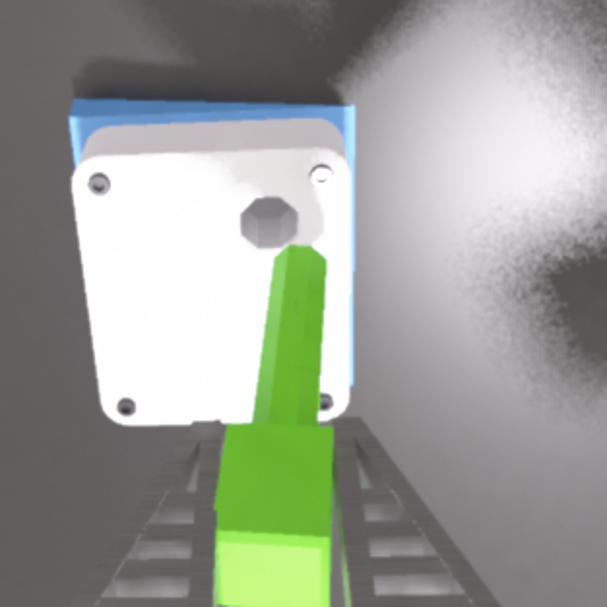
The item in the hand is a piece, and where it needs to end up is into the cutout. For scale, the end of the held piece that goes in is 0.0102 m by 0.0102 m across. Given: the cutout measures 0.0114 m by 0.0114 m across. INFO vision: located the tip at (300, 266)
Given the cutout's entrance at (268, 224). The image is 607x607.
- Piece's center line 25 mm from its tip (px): (291, 354)
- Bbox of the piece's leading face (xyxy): [273, 244, 327, 288]
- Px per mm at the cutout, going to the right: 5.1
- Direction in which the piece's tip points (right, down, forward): [0.13, -0.57, 0.81]
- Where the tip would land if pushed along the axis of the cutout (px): (298, 243)
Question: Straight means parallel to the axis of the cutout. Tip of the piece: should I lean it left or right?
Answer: Left.
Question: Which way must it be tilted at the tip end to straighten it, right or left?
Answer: left
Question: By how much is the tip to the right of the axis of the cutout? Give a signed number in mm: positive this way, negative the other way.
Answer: 5.6
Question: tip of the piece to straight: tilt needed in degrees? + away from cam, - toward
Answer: +7°
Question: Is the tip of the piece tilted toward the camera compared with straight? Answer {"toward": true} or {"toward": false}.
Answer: {"toward": true}
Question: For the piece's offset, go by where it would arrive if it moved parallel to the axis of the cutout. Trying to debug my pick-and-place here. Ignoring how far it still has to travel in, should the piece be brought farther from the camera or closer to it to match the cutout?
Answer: Closer
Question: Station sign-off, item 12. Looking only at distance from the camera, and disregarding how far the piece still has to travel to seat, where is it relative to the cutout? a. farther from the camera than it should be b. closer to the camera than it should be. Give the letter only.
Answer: a
